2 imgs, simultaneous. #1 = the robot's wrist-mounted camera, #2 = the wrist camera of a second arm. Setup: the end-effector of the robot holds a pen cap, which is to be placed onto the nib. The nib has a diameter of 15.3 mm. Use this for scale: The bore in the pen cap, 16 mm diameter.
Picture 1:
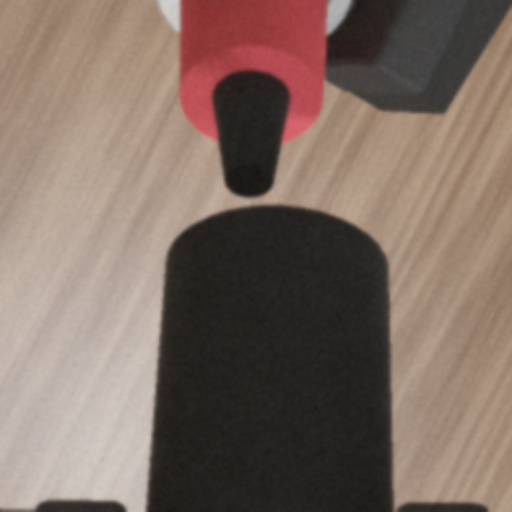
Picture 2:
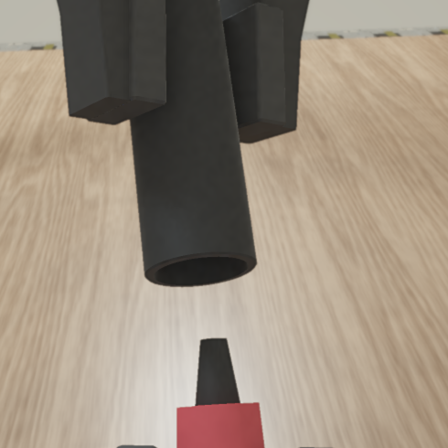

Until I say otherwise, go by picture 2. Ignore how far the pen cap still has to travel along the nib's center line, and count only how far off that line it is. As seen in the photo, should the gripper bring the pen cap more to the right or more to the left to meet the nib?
It should bring it more to the right.
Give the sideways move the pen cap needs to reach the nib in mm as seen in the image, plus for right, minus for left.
+1.4 mm
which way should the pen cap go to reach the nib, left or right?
right
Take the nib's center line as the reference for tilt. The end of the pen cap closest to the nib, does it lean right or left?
It leans right.
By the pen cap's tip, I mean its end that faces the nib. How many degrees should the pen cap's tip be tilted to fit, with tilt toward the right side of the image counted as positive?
-3°
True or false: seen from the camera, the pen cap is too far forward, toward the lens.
True
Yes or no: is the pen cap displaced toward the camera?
Yes
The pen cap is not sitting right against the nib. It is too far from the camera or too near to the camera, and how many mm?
Too near to the camera, by 2.5 mm.
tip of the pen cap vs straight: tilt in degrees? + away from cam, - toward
-6°
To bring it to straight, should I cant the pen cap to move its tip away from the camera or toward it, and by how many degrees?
Tip away from the camera, 6°
